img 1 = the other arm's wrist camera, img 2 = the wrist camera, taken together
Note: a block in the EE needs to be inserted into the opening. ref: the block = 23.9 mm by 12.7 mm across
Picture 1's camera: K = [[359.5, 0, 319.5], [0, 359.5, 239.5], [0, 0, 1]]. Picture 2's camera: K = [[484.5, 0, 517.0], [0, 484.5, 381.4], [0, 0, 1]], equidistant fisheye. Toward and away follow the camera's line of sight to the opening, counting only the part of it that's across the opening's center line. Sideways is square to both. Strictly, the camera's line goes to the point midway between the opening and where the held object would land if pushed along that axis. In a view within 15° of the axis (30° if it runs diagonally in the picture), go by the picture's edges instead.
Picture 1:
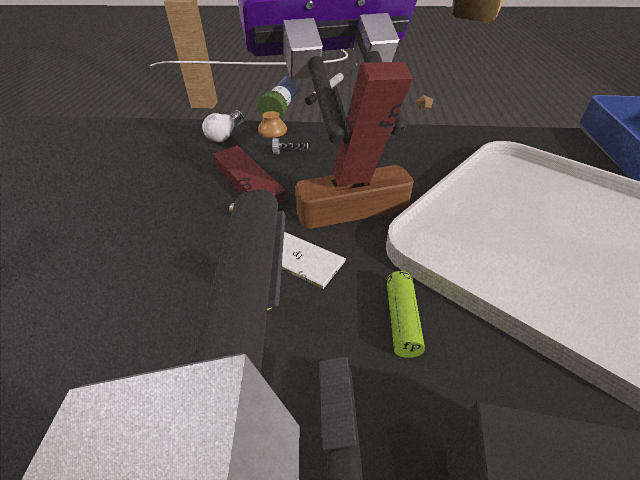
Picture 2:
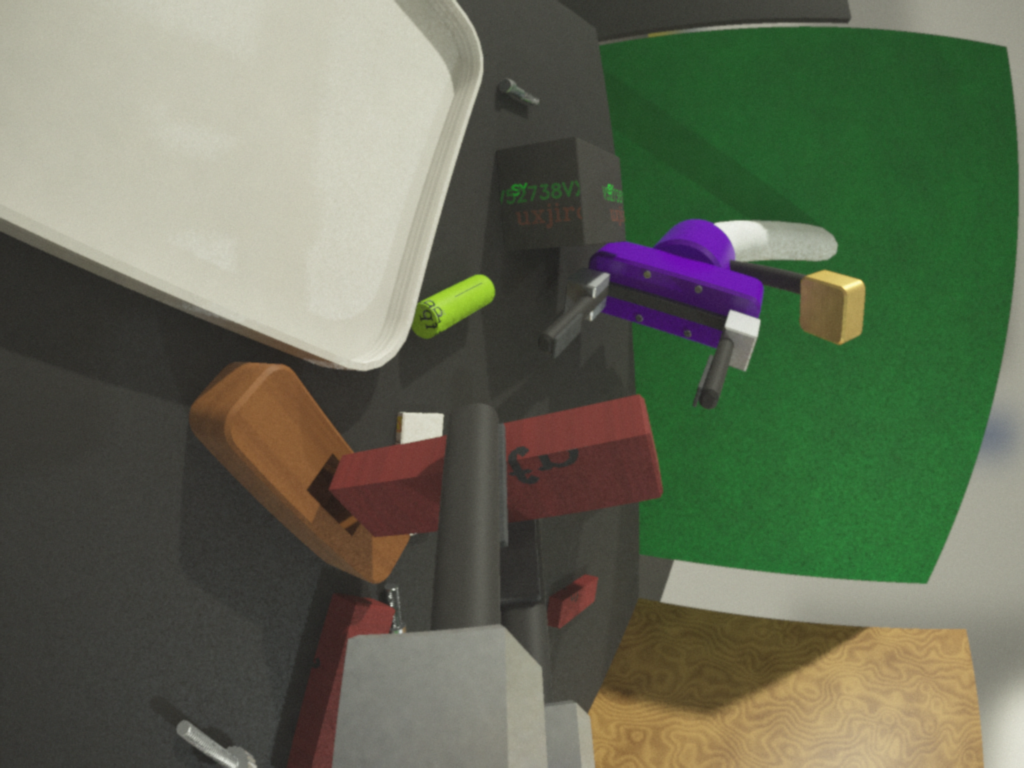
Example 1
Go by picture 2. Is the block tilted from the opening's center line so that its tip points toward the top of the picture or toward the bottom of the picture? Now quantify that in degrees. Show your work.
Tip at (355, 497)
50 mm back along its center line: (515, 473)
If it were straight, that would be at (502, 538)
The difference has a component of 67.2 px toward the top of the picture
At about 4.04 px/mm, that's 67.2 / 4.04 = 16.6 mm
Its tail end leans asin(16.6 / 50) = 19° that way, so its tip points toward the bottom of the picture
=> Down, 19°
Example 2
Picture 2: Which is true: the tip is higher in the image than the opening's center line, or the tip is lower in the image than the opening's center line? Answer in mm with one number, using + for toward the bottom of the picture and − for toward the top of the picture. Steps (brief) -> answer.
Tip at (355, 497), opening at (342, 496)
Gap along the axis ≈ 5.0 mm
Pushed straight in, it lands at (344, 494)
Its miss has a component of 2.9 px toward the top of the picture
Scale that way ≈ 3.28 px/mm
Offset = 2.9 / 3.28 = 0.9 mm
=> -0.9
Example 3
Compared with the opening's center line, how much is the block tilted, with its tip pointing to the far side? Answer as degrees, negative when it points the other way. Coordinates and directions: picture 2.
-5
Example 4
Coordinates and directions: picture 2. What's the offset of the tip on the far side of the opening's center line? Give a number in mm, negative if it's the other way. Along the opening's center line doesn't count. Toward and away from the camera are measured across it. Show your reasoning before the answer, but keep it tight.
Picture 2: tip at (355, 497), opening at (342, 496)
Picture 1: tip at (351, 177), opening at (350, 182)
Let g be the gap along the axis, d the offset away from picture 2's camera, and s the offset downward in picture 2
s ≈ -0.9 mm
In picture 2 it looks 4.0 mm out along the axis: 0.69 g + 0.72 d = 4.0
In picture 1 it looks 3.6 mm out along the axis: 0.83 g - 0.39 d + 0.4 s = 3.6
Solving: g = 5.1 mm, d = 0.7 mm
=> 0.7
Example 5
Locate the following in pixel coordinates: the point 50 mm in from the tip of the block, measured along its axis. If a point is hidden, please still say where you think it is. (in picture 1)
(369, 123)
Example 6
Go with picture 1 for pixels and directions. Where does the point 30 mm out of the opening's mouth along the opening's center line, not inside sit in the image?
(352, 144)
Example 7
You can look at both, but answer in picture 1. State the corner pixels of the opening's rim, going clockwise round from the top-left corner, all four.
(331, 180), (363, 174), (370, 185), (336, 191)
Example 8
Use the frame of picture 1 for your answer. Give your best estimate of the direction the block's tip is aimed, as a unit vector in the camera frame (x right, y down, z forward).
[-0.13, 0.48, 0.87]
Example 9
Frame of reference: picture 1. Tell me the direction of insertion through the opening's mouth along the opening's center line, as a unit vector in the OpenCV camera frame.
[0.01, 0.73, 0.68]
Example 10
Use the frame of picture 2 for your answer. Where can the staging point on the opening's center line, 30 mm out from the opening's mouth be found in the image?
(418, 519)
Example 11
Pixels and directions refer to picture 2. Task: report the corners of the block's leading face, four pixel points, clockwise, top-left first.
(340, 460), (379, 504), (371, 533), (329, 489)
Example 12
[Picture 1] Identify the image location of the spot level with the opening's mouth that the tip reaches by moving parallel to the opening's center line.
(350, 183)
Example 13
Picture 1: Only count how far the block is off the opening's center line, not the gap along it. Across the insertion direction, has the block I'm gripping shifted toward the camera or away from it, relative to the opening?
It has shifted toward the camera.
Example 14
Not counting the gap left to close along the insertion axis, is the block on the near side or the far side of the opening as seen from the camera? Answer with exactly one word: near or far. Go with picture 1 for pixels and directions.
near
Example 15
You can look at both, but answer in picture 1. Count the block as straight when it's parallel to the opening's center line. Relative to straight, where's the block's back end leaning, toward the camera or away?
It's leaning toward the camera.
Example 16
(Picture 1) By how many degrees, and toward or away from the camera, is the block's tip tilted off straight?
18 degrees, away from the camera.
